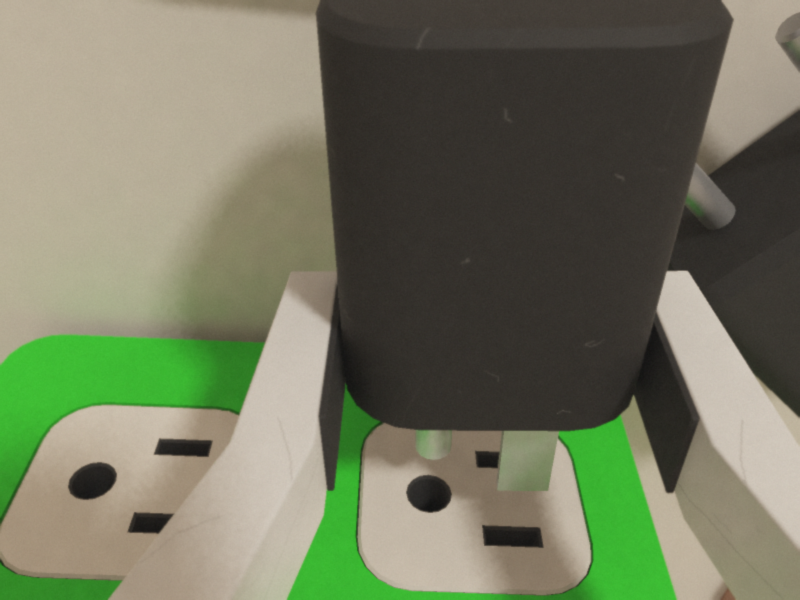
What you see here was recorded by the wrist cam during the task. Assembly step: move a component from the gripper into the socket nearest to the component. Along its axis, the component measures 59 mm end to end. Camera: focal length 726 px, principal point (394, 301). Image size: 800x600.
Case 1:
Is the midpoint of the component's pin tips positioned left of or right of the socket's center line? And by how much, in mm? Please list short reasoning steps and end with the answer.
Tip at (477, 448), socket at (470, 495)
Gap along the axis ≈ 9.1 mm
Pushed straight in, it lands at (469, 490)
Its miss has a component of 1.9 px left
Scale that way ≈ 7.21 px/mm
Offset = 1.9 / 7.21 = 0.3 mm
Final answer: left, 0.3 mm
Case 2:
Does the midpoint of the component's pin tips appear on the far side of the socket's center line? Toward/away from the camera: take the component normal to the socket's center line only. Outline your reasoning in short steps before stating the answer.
Tip at (477, 448), socket at (470, 495)
Gap along the axis ≈ 9.1 mm
Pushed straight in, it lands at (469, 490)
Its miss has a component of 4.6 px away from the camera
Scale that way ≈ 5.84 px/mm
Offset = 4.6 / 5.84 = 0.8 mm
Final answer: yes
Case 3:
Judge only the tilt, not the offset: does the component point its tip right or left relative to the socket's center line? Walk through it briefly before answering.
Tip at (477, 448)
50 mm back along its center line: (507, 82)
If it were straight, that would be at (544, 86)
The difference has a component of 37.1 px left
At about 11.22 px/mm, that's 37.1 / 11.22 = 3.3 mm
Its back end leans asin(3.3 / 50) = 4° that way, so its tip points right
Final answer: right
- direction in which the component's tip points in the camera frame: [0.02, 0.79, 0.62]
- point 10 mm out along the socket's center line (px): (479, 448)
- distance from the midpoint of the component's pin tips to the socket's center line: 0.8 mm
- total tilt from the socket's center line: 4°
